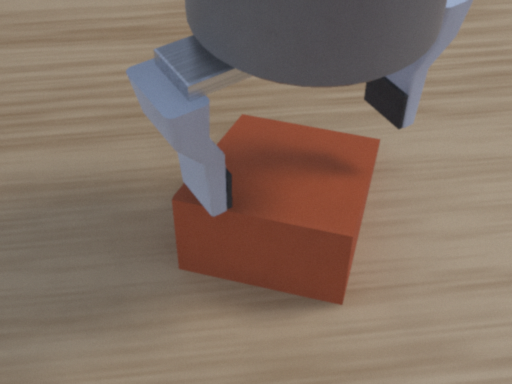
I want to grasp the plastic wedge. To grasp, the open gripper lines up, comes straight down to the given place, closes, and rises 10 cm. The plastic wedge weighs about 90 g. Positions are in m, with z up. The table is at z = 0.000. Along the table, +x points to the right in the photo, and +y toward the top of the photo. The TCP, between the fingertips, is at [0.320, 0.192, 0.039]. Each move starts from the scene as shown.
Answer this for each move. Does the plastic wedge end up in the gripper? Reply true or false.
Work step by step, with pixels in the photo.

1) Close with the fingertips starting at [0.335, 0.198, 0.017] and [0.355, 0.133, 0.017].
Open fingertips: [339, 184] and [418, 336]
Their height above the table: 0.017 m
Way in: a finger hits the plastic wedge at [316, 178].
Answer: false

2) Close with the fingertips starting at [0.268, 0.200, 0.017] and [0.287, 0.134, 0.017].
Open fingertips: [154, 178] and [198, 330]
Their height above the table: 0.017 m
Way in: clear.
The fingers overlap it by 0.019 m from their tips.
They only catch its edge, so the first finger pushes it aside.
Answer: false
